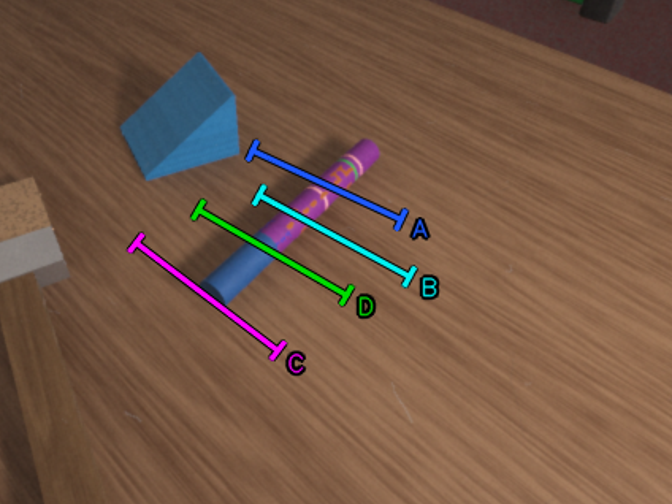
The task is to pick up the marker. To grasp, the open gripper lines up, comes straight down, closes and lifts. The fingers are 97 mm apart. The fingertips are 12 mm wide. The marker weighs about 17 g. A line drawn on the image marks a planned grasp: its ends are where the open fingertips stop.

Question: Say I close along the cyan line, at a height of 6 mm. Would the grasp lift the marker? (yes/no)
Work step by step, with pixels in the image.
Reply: Open fingertips: [259, 195] and [409, 276]
Way in: clear.
The fingers overlap it by 10 mm from their tips.
Width at the pads: 15 mm
Once gripped, the pads press on it head-on.
Weight: about 17 g
Center of mass: [300, 213], 1 mm horizontally from the middle of where it's gripped
The pads can hold that.
Answer: yes
